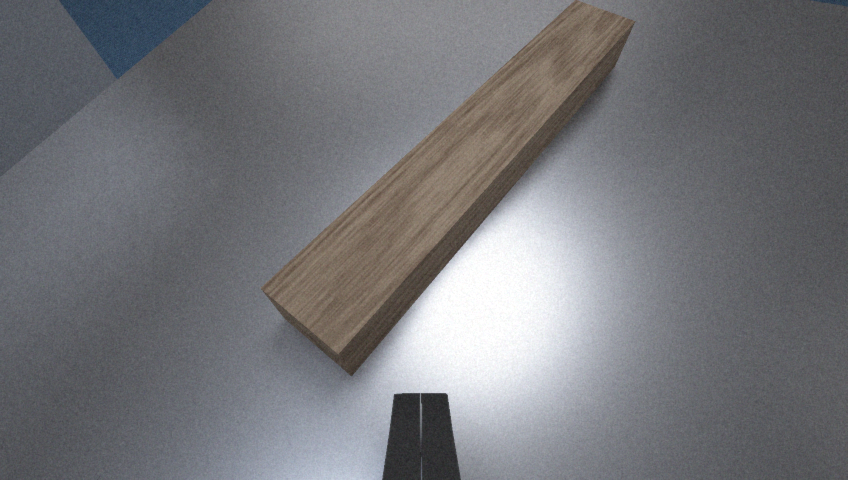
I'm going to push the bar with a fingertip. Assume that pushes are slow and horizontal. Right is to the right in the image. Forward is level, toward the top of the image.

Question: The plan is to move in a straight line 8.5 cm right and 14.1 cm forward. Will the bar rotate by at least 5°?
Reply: No.
